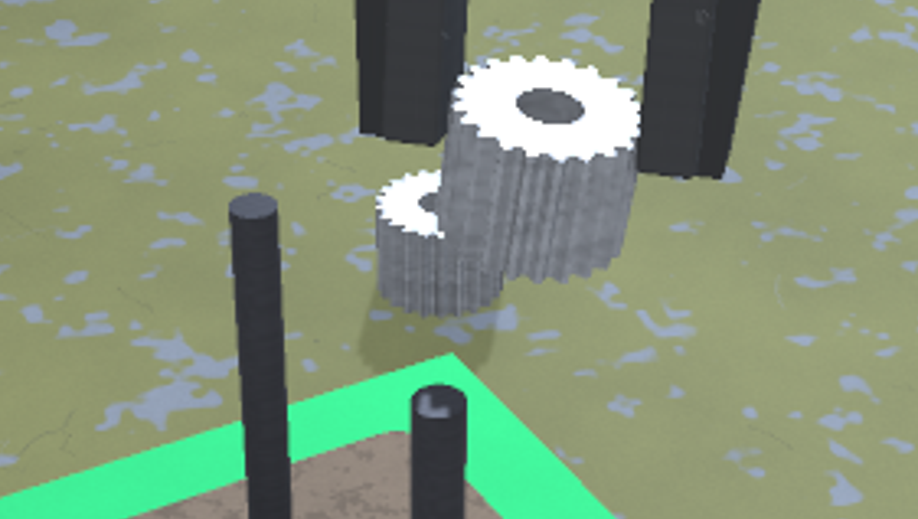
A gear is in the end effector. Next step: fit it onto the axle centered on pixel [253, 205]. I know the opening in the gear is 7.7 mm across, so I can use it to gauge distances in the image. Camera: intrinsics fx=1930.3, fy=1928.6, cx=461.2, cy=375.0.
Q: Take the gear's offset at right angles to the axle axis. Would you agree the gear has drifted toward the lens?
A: Yes
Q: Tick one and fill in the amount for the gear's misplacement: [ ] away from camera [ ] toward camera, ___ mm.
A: Toward camera, 9 mm
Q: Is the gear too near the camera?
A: Yes
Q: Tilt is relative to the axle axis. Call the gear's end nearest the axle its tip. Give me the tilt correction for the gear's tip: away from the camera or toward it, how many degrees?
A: Toward the camera, 3°
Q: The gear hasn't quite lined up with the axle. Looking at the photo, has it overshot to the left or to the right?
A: It has overshot to the right.
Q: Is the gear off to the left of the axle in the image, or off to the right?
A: It's off to the right.
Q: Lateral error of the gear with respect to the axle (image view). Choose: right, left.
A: Right
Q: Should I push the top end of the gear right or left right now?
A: Left
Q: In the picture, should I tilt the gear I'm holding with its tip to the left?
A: No
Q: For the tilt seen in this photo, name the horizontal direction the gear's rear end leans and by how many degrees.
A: Right, 6°
